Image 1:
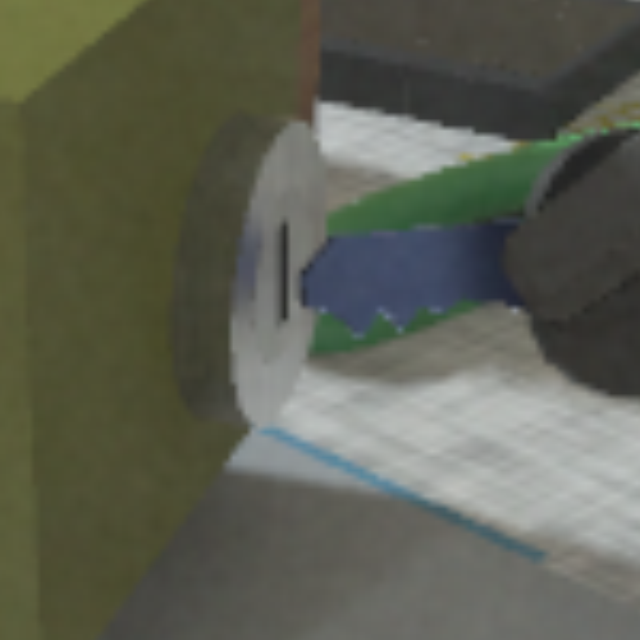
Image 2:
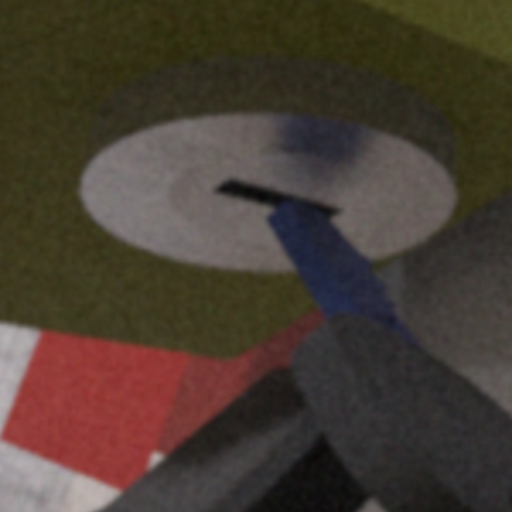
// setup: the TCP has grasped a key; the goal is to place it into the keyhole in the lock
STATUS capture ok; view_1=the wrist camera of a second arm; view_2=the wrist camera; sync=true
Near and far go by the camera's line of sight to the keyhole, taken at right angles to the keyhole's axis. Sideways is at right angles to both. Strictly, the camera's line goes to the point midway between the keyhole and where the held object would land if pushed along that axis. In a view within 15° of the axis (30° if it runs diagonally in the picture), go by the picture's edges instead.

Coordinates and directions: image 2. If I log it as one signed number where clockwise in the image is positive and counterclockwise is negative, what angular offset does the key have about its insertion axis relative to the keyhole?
19.3°

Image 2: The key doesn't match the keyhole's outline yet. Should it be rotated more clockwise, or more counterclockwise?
It should be rotated more counterclockwise.

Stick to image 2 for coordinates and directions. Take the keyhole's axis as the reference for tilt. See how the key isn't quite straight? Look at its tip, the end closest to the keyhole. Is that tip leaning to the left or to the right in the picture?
Left

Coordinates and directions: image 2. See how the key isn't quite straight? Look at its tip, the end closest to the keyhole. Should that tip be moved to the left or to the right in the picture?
Right

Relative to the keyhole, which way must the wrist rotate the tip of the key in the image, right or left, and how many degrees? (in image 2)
Right, 18.1 degrees

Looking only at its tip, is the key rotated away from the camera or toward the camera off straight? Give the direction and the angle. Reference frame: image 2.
Away from the camera, 30.4°

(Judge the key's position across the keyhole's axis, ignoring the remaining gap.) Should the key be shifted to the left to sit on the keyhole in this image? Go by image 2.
Yes
